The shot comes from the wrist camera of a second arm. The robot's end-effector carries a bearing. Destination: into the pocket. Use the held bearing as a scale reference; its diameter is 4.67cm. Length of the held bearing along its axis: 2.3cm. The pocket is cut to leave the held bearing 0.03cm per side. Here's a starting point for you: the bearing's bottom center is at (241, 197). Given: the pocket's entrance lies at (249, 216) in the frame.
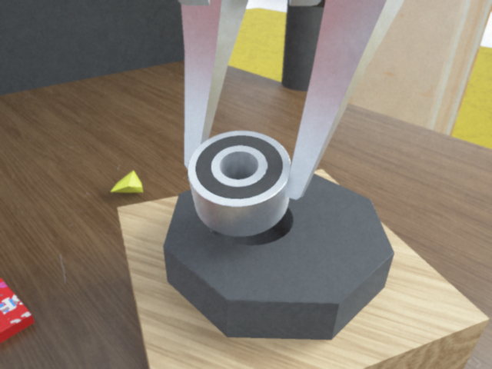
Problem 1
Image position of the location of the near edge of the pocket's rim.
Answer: (249, 244)
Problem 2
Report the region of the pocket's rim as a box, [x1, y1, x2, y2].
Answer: [206, 193, 293, 244]
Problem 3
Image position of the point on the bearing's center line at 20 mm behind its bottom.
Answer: (239, 169)
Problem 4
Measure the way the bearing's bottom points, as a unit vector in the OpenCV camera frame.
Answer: [0.03, 0.64, 0.77]
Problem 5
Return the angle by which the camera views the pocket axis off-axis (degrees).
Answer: 54°
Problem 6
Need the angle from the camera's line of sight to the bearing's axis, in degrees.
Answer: 39°
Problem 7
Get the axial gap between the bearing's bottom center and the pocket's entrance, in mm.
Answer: 19.1 mm
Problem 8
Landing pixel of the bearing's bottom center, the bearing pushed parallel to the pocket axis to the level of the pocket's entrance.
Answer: (241, 227)
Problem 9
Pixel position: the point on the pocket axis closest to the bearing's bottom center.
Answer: (250, 186)
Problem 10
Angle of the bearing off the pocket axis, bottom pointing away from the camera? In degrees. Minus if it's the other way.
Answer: 18
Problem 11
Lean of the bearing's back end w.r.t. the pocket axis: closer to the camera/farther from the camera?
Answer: closer
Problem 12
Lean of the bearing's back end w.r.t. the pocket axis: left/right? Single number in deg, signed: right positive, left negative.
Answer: -3
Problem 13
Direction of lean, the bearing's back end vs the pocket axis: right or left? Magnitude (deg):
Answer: left, 3°
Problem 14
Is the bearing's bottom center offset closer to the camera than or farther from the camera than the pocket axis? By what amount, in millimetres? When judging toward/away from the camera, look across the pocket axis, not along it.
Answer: closer, 9.7 mm
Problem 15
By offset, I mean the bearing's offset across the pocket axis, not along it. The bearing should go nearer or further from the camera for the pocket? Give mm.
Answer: Further, 9.7 mm.
